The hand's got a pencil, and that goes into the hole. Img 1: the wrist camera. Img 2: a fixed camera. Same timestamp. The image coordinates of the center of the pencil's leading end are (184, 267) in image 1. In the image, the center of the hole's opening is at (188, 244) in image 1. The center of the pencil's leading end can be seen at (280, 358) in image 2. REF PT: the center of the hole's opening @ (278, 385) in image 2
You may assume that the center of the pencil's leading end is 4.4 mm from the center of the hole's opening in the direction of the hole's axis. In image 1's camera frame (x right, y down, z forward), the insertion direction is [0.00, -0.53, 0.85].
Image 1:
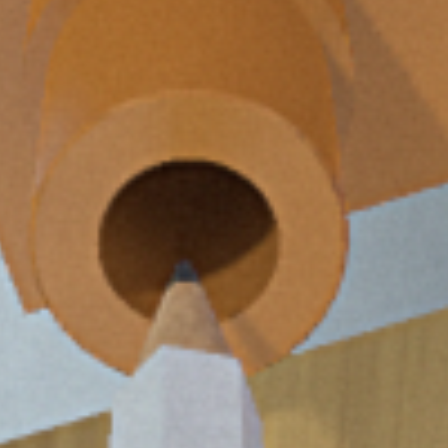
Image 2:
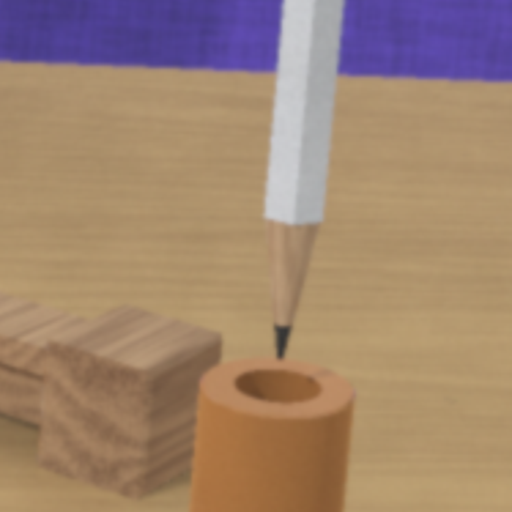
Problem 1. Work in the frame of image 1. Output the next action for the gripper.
It's lined up and straight, so push it straight in.
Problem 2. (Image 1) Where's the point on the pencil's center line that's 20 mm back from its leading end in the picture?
(186, 394)
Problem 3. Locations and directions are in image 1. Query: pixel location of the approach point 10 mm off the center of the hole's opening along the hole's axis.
(189, 302)
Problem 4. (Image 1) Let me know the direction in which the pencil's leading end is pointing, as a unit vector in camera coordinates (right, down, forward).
[-0.01, -0.53, 0.85]
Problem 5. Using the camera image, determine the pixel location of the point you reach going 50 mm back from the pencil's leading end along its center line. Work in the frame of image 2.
(310, 32)
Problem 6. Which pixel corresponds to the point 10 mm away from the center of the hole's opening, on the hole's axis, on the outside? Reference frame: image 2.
(284, 322)
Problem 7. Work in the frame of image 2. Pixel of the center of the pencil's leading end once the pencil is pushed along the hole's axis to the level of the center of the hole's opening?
(277, 386)
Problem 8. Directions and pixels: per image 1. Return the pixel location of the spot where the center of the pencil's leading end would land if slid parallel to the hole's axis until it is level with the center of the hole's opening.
(184, 242)
